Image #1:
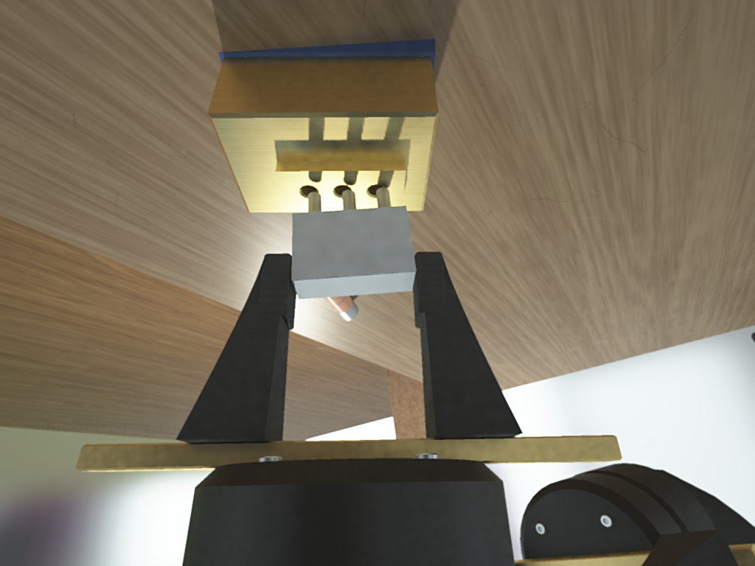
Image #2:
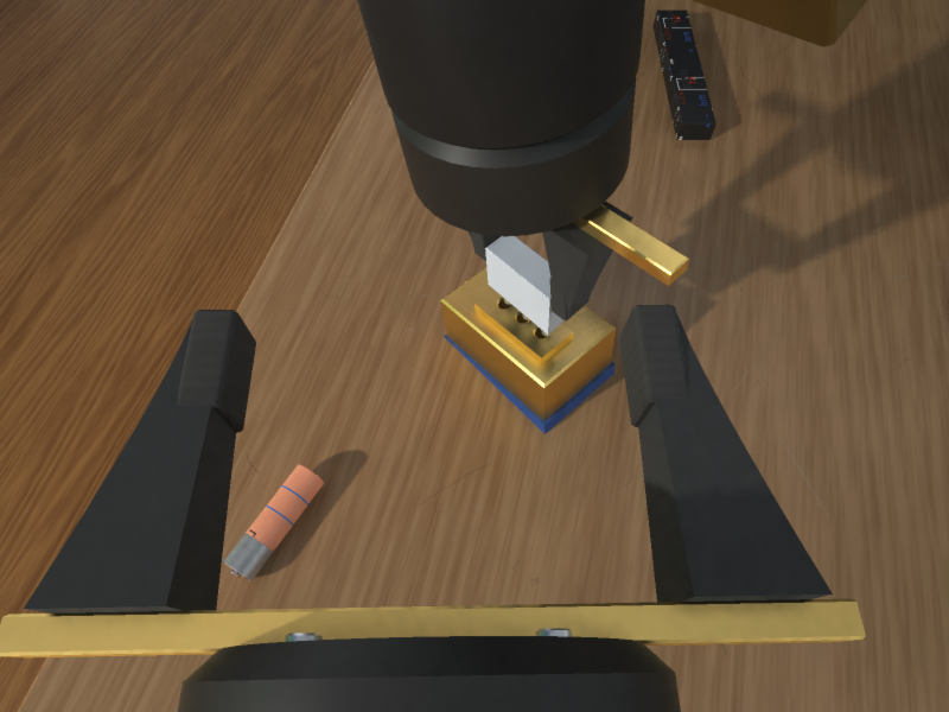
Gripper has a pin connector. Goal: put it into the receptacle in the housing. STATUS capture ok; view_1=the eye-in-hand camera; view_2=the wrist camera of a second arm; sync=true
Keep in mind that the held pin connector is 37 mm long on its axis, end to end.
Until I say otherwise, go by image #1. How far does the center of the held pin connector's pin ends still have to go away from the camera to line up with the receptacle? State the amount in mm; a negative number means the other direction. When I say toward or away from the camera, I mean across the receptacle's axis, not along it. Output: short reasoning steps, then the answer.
Image #1: leading end at (348, 194), receptacle at (342, 191)
Image #2: leading end at (527, 315), receptacle at (522, 317)
Let g be the gap along the axis, d the offset away from image #1's camera, and s the offset to the right in image #1
s ≈ 2.2 mm
In image #1 it looks 0.8 mm out along the axis: 0.73 g + 0.68 d - 0.01 s = 0.8
In image #2 it looks 0.7 mm out along the axis: 0.62 g - 0.48 d - 0.62 s = 0.7
Solving: g = 2.3 mm, d = -1.3 mm
=> 1.3
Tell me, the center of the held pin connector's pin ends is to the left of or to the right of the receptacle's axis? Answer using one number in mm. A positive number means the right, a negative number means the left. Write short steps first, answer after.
Leading end at (348, 194), receptacle at (342, 191)
Gap along the axis ≈ 2.3 mm
Pushed straight in, it lands at (348, 189)
Its miss has a component of 6.1 px to the right
Scale that way ≈ 2.81 px/mm
Offset = 6.1 / 2.81 = 2.2 mm
=> 2.2
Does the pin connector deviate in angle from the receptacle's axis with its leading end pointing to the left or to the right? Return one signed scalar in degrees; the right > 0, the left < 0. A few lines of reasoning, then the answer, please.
Leading end at (348, 194)
30 mm back along its center line: (354, 267)
If it were straight, that would be at (347, 265)
The difference has a component of 7.0 px to the right
At about 3.16 px/mm, that's 7.0 / 3.16 = 2.2 mm
Its rear end leans asin(2.2 / 30) = 4° that way, so its leading end points to the left
=> -4
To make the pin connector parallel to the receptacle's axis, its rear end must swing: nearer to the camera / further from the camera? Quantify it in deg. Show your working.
If it were straight, the pin connector would be seen about 47° from end-on
It's seen about 49° from end-on
Its rear end leans 49 - 47 = 2° further from the camera, so its leading end points nearer to the camera
=> Nearer, 2 deg
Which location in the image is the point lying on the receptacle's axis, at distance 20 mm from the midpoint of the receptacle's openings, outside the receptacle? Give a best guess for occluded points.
(341, 236)
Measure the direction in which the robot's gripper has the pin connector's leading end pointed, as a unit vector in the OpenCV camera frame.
[-0.09, -0.88, 0.47]
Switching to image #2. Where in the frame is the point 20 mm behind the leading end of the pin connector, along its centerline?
(528, 289)
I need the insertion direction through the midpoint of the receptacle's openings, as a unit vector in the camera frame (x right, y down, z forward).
[0.09, 0.57, 0.82]
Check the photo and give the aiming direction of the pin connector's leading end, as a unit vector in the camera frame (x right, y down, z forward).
[0.06, 0.51, 0.86]
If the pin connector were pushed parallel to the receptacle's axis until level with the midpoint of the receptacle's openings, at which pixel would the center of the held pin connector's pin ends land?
(527, 318)
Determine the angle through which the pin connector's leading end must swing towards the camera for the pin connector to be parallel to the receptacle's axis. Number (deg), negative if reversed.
4
